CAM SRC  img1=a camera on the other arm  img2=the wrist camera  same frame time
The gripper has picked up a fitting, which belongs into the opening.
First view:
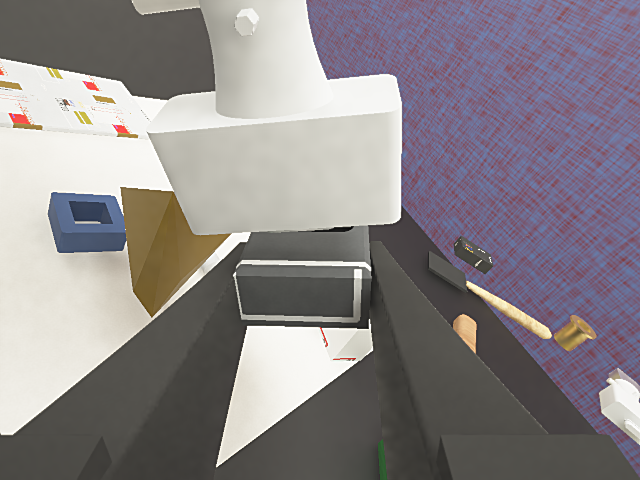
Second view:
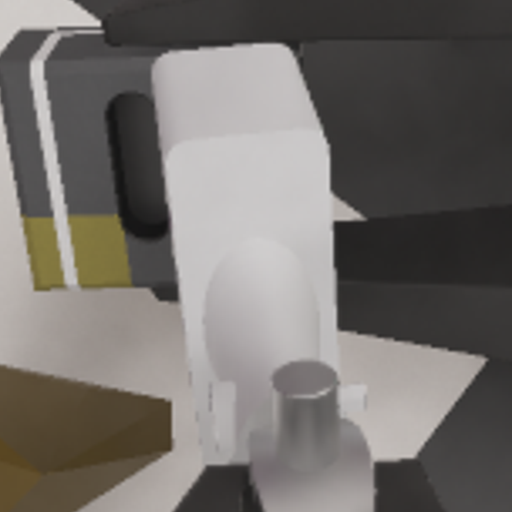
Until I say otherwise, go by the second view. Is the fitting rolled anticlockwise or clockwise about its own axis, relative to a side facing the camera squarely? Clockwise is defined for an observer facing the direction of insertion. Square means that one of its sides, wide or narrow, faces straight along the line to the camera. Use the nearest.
clockwise
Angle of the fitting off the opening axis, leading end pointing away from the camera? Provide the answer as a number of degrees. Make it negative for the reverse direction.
-1
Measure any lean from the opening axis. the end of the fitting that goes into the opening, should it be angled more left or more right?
right
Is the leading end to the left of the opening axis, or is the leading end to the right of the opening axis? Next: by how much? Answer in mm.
12.9 mm right
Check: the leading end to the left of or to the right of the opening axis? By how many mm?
12.9 mm right
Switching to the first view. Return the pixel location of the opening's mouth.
(315, 224)
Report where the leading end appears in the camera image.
(300, 225)
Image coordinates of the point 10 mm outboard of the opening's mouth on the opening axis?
(314, 192)
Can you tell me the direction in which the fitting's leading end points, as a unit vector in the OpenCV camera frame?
[0.12, 0.73, 0.67]
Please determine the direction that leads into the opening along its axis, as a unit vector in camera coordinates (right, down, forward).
[0.02, 0.84, 0.54]
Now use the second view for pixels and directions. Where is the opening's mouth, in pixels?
(139, 170)
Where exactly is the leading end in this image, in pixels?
(233, 205)
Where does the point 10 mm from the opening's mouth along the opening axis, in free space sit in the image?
(128, 198)
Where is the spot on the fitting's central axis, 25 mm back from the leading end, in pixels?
(256, 303)
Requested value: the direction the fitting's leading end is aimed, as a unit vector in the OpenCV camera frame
[-0.18, -0.59, 0.78]
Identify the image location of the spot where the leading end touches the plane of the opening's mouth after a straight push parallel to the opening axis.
(237, 184)
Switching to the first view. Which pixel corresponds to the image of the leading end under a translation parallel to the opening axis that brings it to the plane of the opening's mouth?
(301, 251)
